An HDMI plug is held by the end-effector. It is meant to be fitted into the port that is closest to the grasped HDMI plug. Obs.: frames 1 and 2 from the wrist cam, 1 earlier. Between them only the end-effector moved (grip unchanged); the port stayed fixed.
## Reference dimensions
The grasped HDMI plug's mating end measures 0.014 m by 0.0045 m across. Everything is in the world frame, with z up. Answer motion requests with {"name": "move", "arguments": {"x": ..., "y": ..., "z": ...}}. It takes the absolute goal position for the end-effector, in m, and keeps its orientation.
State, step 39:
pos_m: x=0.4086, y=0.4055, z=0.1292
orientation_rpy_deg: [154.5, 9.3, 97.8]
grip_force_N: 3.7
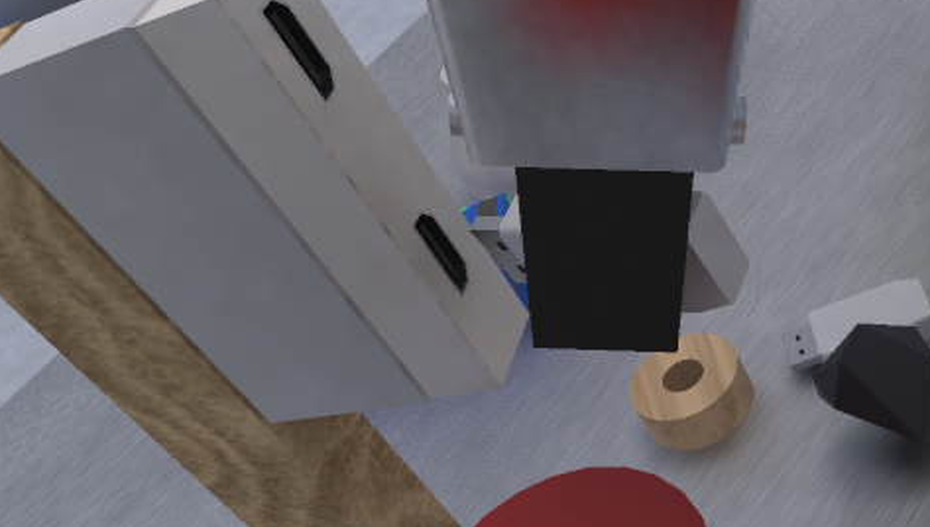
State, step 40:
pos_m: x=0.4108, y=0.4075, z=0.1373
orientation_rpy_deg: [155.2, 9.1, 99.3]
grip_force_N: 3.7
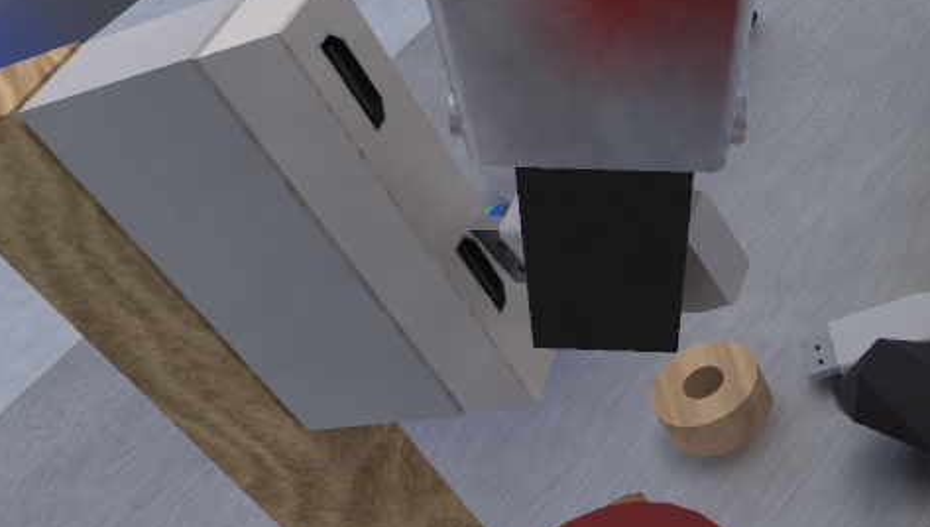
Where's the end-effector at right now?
x=0.4108, y=0.4075, z=0.1373

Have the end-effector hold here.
{"name": "move", "arguments": {"x": 0.4108, "y": 0.4075, "z": 0.1373}}
